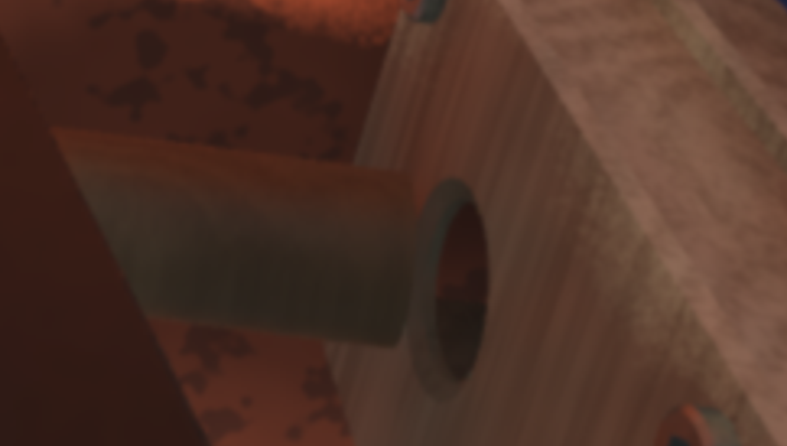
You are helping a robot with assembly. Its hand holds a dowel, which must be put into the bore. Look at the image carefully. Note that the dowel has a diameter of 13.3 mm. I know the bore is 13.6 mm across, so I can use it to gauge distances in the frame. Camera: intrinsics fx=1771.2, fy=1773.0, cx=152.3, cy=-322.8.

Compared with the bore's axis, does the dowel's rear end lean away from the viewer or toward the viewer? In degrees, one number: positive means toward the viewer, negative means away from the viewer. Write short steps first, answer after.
If it were straight, the dowel would be seen about 69° from end-on
It's seen about 79° from end-on
Its rear end leans 79 - 69 = 10° away from the viewer, so its tip points toward the viewer
Answer: -10
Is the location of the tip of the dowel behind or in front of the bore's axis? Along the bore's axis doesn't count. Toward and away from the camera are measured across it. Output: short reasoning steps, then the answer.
Tip at (398, 259), bore at (445, 287)
Gap along the axis ≈ 3.2 mm
Pushed straight in, it lands at (435, 263)
Its miss has a component of 10.6 px away from the viewer
Scale that way ≈ 4.96 px/mm
Offset = 10.6 / 4.96 = 2.1 mm
Answer: behind
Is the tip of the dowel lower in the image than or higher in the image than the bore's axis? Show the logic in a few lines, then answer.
Tip at (398, 259), bore at (445, 287)
Gap along the axis ≈ 3.2 mm
Pushed straight in, it lands at (435, 263)
Its miss has a component of 22.3 px toward the top of the picture
Scale that way ≈ 13.45 px/mm
Offset = 22.3 / 13.45 = 1.7 mm
Answer: higher
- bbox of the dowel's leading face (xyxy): [381, 172, 416, 349]
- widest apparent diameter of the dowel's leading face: 177 px
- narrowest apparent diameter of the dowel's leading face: 32 px
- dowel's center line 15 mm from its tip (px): (208, 235)
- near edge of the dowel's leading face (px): (415, 260)
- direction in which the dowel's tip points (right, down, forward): [0.99, 0.13, 0.02]
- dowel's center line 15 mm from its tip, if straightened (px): (214, 236)
